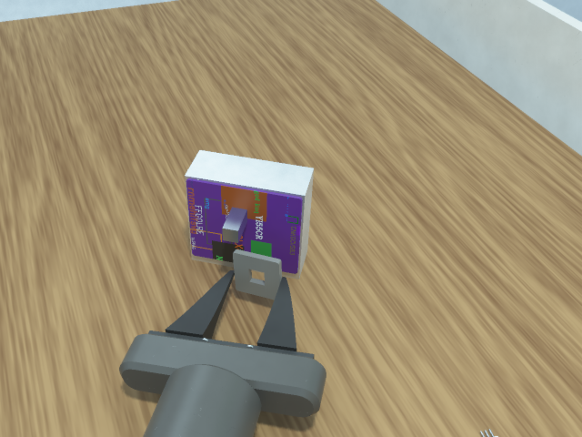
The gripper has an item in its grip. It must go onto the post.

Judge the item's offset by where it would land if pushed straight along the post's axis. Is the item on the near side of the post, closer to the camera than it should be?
No
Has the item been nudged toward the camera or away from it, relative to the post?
Away from it
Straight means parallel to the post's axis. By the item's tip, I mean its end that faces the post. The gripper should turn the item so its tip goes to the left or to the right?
So the tip goes to the left.
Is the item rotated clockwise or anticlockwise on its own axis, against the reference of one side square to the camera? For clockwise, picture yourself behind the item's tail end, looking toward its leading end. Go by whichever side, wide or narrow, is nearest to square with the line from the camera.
Anticlockwise
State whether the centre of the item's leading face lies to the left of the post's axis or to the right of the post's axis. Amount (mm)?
34 mm right
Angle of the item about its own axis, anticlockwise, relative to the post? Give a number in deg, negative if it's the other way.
5
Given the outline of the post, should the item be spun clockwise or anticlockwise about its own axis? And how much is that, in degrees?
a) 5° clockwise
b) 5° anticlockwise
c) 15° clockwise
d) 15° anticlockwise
a
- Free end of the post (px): (230, 235)
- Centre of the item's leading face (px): (259, 273)
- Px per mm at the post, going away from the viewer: 0.9
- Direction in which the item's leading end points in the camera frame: [0.36, -0.54, 0.76]
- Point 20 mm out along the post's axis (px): (223, 251)
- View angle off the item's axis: 46°
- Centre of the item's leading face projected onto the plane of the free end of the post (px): (261, 267)
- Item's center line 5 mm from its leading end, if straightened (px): (257, 277)
